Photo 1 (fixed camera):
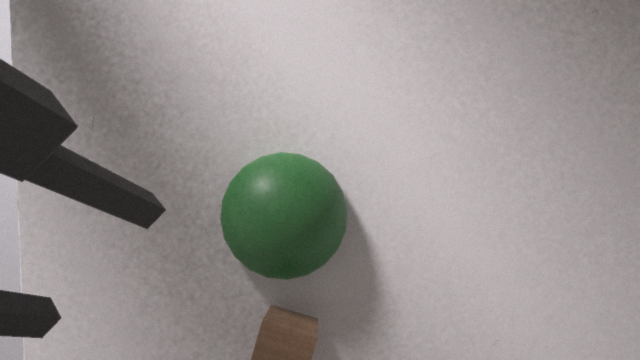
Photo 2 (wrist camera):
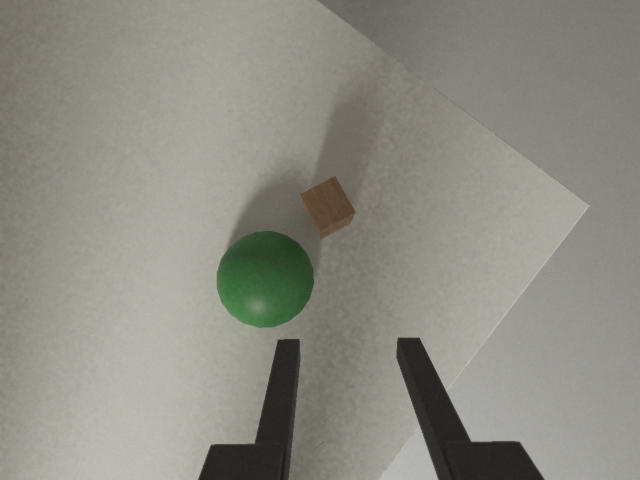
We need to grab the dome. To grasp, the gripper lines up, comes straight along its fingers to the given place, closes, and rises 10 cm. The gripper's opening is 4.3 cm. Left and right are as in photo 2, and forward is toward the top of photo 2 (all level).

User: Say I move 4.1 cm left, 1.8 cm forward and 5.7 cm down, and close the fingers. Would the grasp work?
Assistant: No.
